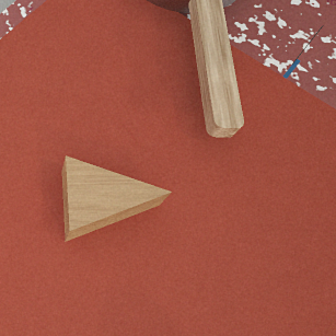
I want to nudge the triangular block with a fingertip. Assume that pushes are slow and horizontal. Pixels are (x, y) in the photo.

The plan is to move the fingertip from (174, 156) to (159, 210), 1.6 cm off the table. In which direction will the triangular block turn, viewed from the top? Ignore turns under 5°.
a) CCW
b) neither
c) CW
c
